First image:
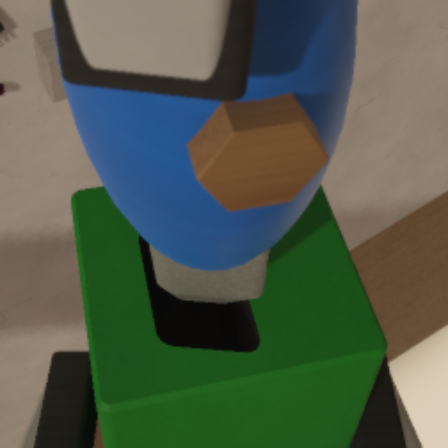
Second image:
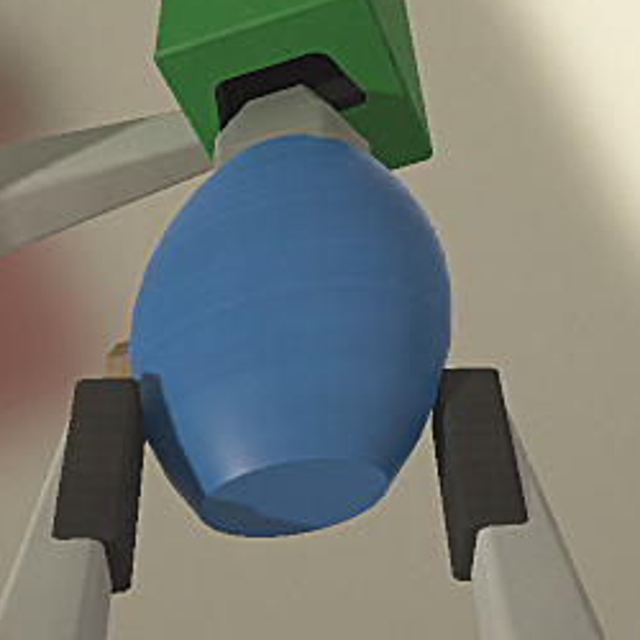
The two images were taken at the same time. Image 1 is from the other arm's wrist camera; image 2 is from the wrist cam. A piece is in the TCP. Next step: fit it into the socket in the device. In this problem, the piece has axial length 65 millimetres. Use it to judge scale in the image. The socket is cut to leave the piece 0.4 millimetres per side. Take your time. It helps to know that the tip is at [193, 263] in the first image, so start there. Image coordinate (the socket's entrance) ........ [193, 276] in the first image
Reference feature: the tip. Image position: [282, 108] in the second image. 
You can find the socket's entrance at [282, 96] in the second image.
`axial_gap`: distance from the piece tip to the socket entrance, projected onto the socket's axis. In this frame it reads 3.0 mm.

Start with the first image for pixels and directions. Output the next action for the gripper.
It's lined up and straight, so slide it straight in.

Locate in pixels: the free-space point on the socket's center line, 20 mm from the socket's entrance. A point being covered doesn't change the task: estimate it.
[195, 178]

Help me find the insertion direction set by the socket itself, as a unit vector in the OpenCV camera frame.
[-0.04, 0.70, 0.71]

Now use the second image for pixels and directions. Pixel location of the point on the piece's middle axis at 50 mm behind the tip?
[289, 383]

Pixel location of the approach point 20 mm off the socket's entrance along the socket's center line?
[284, 185]

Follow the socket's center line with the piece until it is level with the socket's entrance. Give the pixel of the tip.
[282, 96]

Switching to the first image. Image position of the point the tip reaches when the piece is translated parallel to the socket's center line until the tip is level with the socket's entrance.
[193, 276]

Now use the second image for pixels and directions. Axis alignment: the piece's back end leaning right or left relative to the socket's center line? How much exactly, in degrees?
0°

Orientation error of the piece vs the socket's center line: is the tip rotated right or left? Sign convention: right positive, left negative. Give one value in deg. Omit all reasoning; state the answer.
0
